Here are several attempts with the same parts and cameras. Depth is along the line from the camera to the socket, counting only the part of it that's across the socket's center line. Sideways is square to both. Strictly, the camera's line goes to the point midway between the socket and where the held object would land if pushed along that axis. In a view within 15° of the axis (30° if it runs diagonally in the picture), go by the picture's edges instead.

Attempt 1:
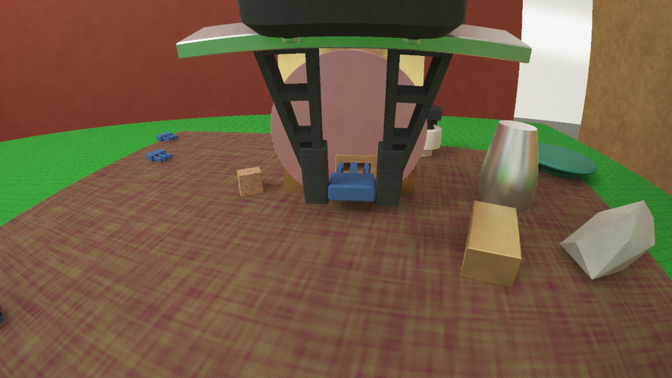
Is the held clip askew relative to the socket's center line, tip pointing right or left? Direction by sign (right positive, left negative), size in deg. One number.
0

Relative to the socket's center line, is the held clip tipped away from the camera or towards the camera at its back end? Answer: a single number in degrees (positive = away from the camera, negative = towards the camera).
0
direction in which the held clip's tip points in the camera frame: [0.08, -0.42, 0.91]

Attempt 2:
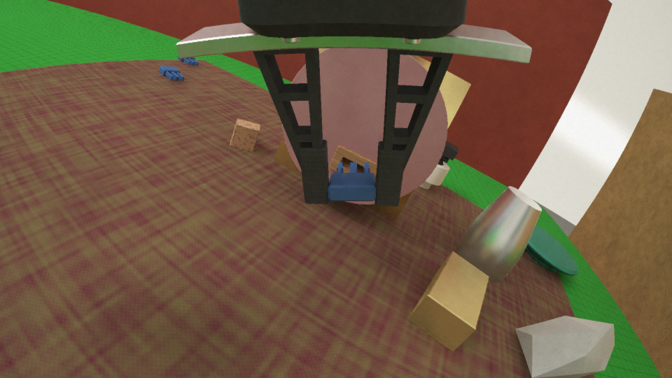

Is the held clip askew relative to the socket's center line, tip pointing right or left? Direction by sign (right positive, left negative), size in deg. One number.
-8
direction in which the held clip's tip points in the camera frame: [0.08, -0.42, 0.91]

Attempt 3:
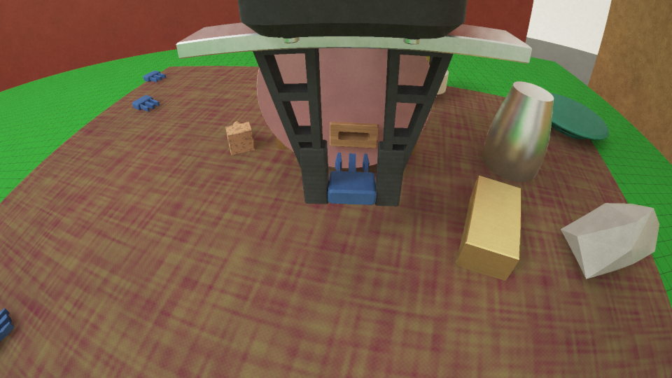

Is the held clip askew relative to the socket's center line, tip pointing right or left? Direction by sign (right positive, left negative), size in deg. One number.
-2

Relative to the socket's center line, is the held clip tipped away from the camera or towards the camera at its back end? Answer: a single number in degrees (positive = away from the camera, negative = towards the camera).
-4
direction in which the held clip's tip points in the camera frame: [0.04, -0.61, 0.79]

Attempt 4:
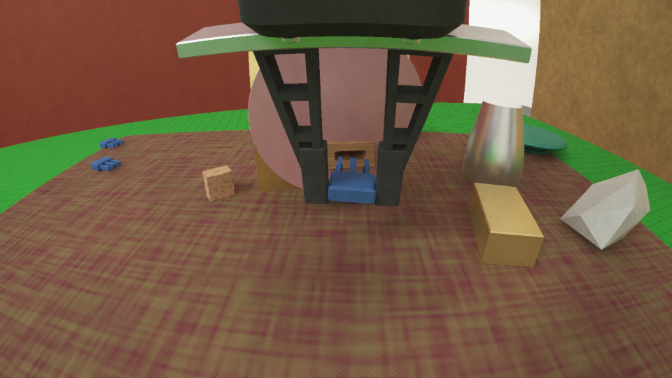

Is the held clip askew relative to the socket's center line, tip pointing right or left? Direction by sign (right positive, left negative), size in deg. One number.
12

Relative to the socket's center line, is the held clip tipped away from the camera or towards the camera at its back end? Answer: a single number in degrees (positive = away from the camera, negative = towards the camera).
0
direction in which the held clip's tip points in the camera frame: [0.06, -0.51, 0.86]

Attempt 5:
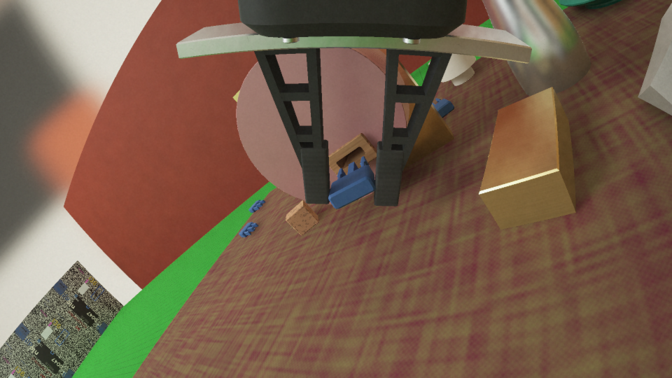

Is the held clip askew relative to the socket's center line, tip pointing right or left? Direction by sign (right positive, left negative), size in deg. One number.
-6

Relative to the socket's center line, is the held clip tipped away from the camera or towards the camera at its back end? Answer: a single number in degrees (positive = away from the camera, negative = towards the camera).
-11
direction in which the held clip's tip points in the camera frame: [0.08, -0.42, 0.91]

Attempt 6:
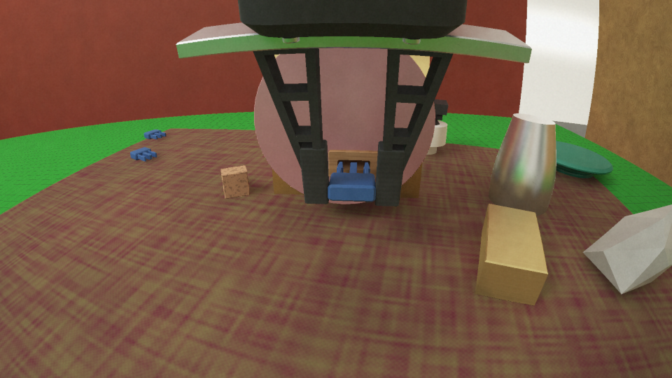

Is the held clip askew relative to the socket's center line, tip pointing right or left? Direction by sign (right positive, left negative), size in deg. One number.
0

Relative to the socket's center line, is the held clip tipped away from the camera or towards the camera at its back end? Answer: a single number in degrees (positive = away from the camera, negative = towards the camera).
0
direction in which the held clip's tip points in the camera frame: [0.08, -0.42, 0.91]

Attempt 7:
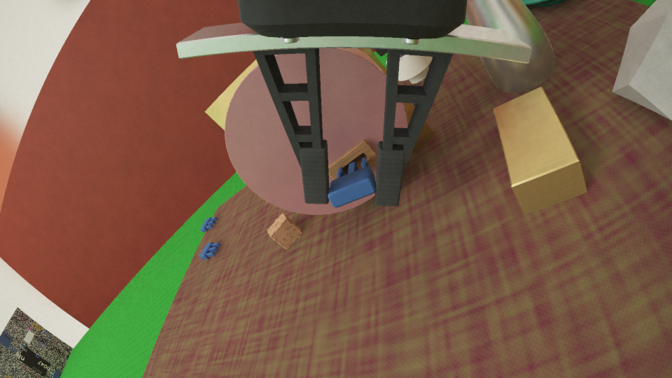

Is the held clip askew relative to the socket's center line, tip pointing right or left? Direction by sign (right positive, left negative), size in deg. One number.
5

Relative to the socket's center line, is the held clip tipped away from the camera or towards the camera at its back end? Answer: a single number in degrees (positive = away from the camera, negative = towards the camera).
-9
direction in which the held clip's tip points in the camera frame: [0.08, -0.42, 0.91]
